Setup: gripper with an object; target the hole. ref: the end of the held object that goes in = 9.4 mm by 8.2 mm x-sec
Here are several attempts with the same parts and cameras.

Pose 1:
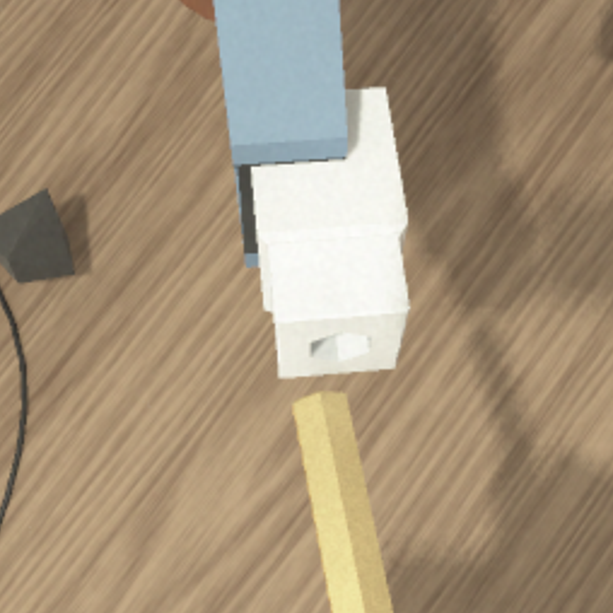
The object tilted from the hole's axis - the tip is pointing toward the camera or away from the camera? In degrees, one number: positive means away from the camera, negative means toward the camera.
0

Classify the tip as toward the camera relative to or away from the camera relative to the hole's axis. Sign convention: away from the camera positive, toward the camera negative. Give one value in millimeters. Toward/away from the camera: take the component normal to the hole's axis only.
9

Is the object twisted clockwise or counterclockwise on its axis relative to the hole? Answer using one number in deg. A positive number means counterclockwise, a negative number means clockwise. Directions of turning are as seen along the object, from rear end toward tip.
0
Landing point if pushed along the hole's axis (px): (315, 374)
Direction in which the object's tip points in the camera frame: [-0.19, -0.90, 0.39]
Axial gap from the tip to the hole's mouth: 5 mm

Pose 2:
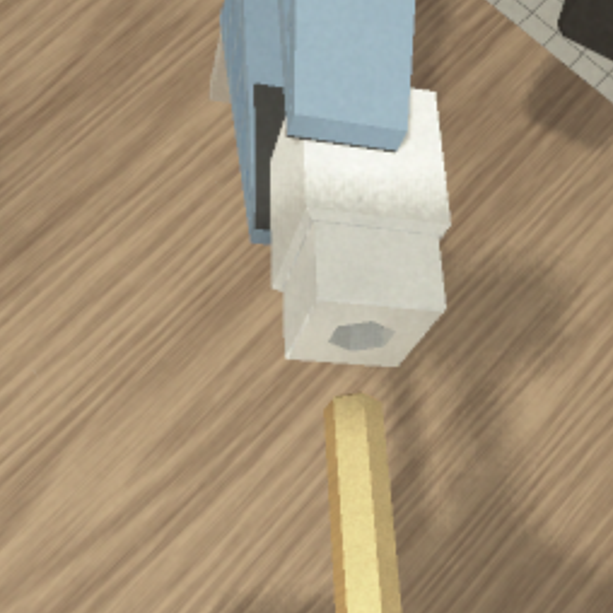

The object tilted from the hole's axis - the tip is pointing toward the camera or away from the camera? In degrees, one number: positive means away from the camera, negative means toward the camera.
3

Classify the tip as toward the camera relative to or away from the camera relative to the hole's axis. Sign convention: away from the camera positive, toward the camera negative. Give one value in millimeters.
13

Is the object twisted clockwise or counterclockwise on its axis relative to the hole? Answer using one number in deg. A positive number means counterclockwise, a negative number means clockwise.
-4
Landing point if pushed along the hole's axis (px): (350, 373)
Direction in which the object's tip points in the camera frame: [-0.05, -0.89, 0.46]
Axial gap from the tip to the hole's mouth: 5 mm

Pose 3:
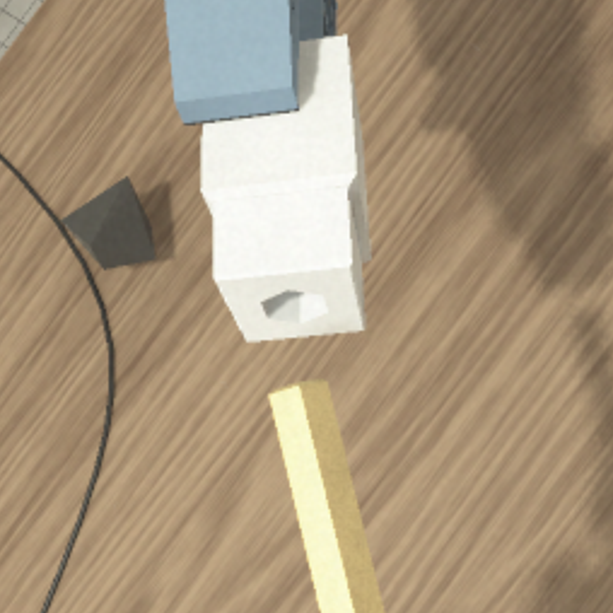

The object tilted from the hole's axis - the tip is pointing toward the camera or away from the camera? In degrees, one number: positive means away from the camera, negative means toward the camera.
-16

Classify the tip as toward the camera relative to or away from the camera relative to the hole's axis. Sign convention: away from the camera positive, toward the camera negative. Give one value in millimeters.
2

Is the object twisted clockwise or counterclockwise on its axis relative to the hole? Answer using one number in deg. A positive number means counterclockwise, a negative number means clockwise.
-9
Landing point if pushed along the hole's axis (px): (294, 315)
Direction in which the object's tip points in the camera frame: [-0.24, -0.96, 0.13]
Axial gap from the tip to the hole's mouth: 11 mm

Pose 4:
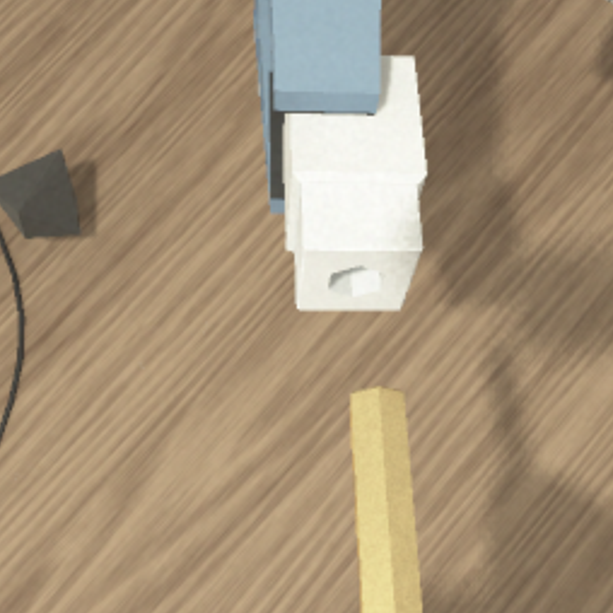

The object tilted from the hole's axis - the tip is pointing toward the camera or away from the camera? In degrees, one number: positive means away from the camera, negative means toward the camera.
0

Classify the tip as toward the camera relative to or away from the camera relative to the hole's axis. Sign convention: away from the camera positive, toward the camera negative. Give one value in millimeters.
1

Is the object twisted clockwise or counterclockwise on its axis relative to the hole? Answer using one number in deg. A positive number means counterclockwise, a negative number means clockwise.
4
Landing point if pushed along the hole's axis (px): (368, 283)
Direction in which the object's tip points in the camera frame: [-0.04, -0.91, 0.40]
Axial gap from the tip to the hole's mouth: 20 mm

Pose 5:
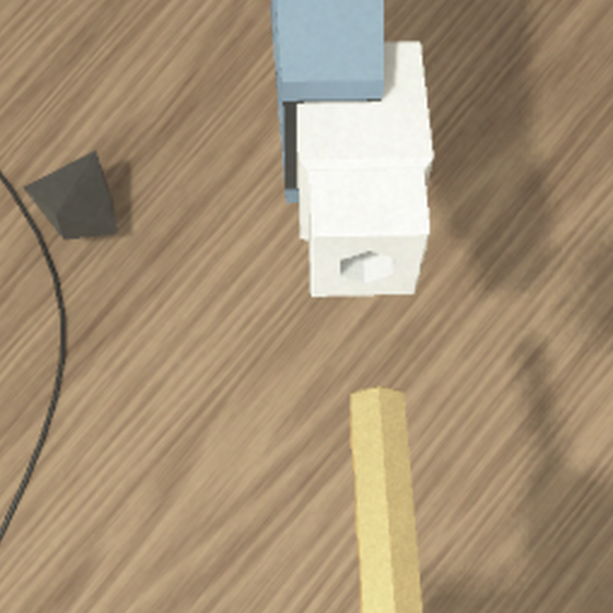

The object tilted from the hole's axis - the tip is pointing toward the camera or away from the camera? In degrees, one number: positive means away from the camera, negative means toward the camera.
0

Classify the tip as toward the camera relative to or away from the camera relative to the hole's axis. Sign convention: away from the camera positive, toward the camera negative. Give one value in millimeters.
0

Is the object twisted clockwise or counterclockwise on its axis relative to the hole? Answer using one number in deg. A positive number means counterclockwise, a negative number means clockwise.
0
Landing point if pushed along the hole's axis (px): (366, 267)
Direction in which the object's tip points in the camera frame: [-0.04, -0.91, 0.40]
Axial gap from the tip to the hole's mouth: 23 mm

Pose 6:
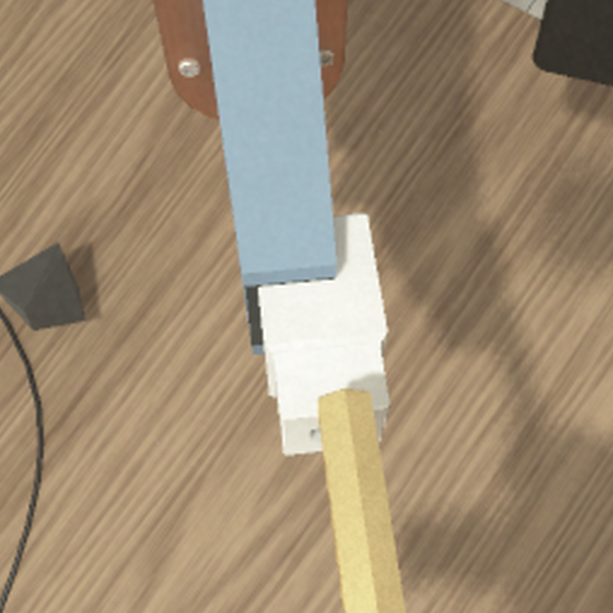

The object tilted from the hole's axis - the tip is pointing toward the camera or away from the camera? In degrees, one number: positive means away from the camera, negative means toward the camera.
0

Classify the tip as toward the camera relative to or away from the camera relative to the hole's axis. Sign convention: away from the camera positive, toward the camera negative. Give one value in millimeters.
-21

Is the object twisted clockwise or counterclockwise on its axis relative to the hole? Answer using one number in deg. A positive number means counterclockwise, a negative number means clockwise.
0
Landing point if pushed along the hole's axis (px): (341, 386)
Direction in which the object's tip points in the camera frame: [-0.12, -0.91, 0.40]
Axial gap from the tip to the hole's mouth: 2 mm

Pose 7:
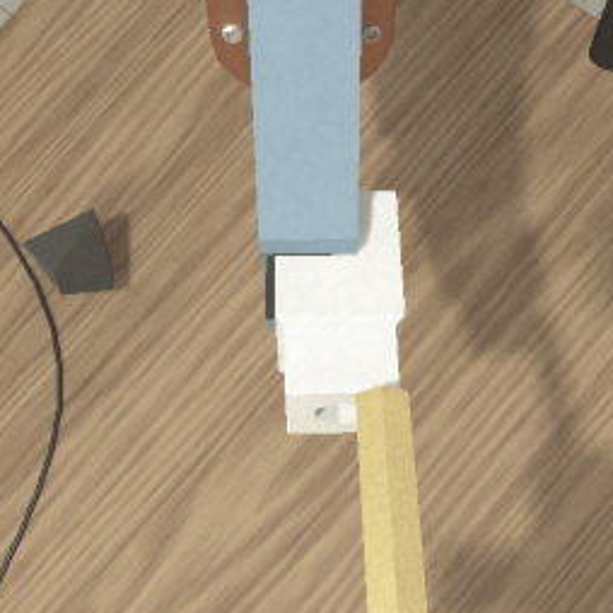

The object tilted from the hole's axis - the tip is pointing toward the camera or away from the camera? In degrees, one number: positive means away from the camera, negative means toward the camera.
0

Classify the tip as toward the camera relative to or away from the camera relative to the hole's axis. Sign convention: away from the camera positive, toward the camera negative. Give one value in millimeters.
-14

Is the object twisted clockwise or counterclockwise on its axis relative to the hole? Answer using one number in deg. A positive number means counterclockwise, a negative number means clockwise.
6
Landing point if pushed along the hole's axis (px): (380, 380)
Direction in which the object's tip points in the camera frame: [-0.04, -0.91, 0.40]
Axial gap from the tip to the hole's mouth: 3 mm

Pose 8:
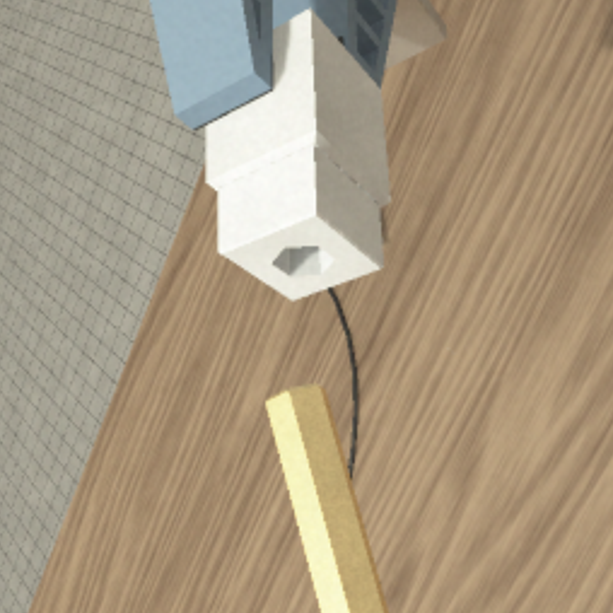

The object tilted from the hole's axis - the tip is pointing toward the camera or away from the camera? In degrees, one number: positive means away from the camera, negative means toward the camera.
-10

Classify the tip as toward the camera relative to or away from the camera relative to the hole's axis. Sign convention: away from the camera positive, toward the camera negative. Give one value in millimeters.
-3

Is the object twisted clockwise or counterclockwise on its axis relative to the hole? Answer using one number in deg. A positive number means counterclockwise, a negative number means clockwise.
-20
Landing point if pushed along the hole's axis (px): (291, 251)
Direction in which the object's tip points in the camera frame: [-0.27, -0.94, 0.22]
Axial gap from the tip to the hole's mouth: 24 mm
